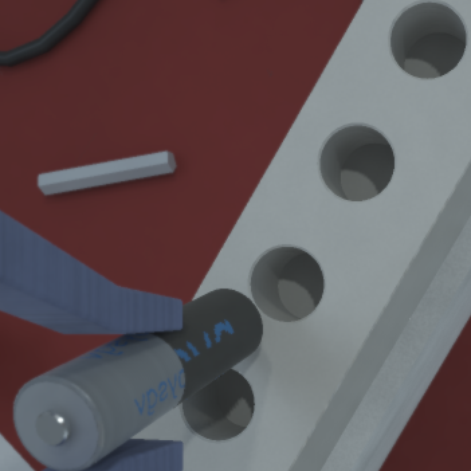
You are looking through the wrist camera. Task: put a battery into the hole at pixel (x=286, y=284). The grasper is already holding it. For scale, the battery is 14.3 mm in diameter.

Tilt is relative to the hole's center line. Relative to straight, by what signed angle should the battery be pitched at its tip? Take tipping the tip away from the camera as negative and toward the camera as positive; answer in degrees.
-8°
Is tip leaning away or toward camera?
toward
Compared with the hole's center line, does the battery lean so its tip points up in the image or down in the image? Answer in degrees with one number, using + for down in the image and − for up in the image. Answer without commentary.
-15
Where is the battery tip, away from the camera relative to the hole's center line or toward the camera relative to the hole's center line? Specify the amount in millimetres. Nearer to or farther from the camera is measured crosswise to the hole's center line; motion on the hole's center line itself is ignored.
Away, 8.9 mm
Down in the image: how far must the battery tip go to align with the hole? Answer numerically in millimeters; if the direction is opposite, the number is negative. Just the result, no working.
-7.8
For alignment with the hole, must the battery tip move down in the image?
No
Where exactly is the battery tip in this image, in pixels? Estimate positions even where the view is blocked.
[229, 323]
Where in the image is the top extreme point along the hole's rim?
[286, 246]
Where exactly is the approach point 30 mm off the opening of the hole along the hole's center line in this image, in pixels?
[234, 280]
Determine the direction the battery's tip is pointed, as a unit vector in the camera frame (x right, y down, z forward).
[0.23, -0.26, 0.94]
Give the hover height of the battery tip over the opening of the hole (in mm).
7.8 mm
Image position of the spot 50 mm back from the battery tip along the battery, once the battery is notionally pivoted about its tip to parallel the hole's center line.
[97, 332]
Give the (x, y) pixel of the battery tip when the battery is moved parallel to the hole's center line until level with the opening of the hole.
[243, 322]
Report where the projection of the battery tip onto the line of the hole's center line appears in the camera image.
[274, 283]
